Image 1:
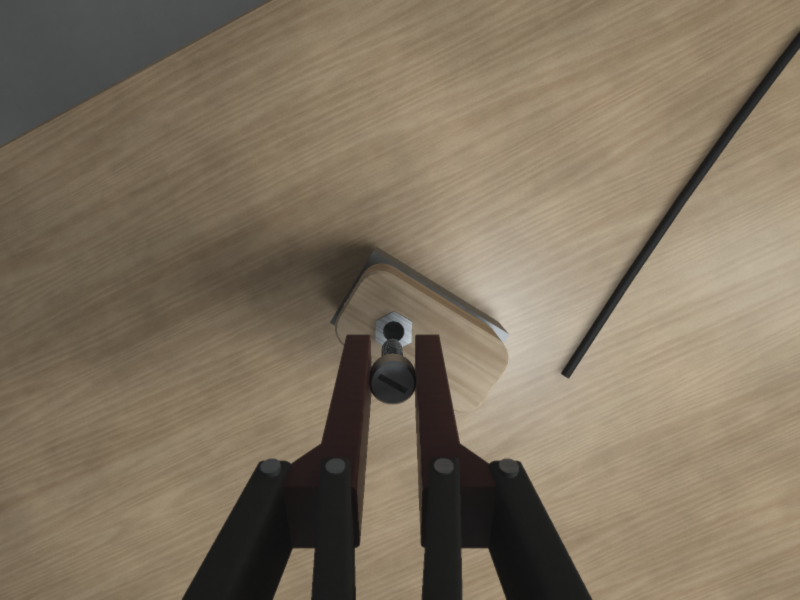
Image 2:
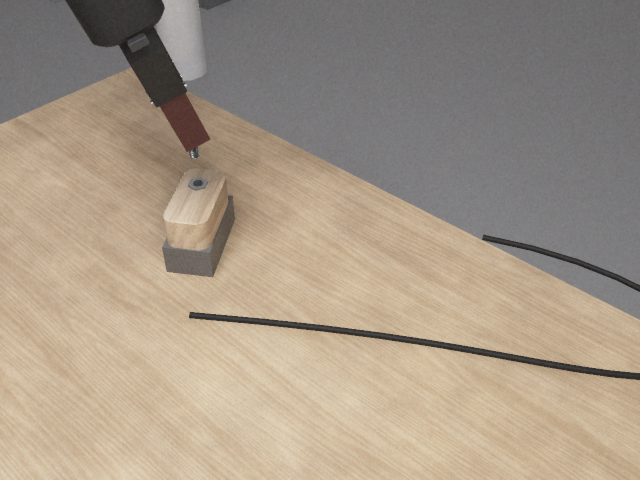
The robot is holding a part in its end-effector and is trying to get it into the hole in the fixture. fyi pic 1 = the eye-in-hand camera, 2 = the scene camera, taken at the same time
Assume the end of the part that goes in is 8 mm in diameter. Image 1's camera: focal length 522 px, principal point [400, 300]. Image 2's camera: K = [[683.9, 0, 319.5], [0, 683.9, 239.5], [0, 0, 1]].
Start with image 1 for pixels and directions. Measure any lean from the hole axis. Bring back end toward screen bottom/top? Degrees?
Toward screen top, 3°
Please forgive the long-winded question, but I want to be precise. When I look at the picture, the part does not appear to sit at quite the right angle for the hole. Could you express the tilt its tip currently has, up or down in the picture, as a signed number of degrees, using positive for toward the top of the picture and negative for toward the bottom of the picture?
+3°
